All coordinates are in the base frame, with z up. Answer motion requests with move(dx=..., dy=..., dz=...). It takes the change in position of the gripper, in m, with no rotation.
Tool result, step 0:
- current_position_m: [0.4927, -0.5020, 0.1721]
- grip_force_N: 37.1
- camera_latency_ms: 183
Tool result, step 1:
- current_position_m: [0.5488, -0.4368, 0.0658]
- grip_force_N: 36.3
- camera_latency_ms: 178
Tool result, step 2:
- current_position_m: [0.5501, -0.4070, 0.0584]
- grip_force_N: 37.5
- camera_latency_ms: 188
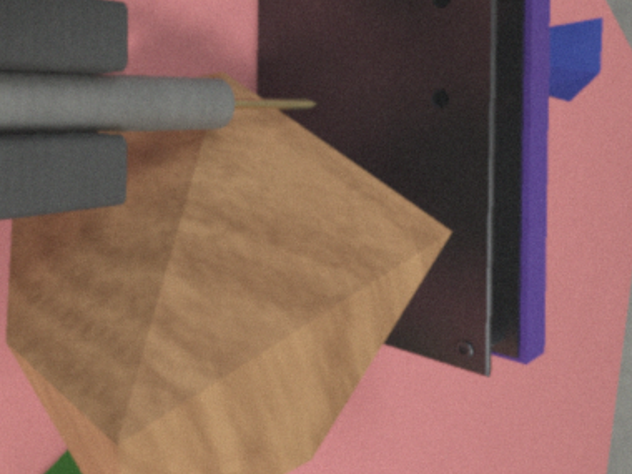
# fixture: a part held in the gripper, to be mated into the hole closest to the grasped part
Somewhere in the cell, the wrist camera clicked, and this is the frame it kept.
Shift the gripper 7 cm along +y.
move(dx=0.0000, dy=0.0700, dz=0.0000)
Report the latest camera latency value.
188 ms
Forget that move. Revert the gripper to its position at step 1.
move(dx=-0.0013, dy=-0.0298, dz=0.0074)
